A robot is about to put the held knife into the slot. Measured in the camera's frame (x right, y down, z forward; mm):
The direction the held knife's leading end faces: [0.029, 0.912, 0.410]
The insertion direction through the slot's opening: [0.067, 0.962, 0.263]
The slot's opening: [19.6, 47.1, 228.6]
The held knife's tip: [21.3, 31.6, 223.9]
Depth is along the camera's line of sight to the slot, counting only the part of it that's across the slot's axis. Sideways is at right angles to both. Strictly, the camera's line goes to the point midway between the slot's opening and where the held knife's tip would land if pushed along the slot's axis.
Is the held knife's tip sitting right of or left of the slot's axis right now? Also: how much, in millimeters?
right, 3 mm
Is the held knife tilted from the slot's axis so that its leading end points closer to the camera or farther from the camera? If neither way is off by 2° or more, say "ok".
farther
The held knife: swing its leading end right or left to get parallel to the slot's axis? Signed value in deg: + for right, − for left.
3
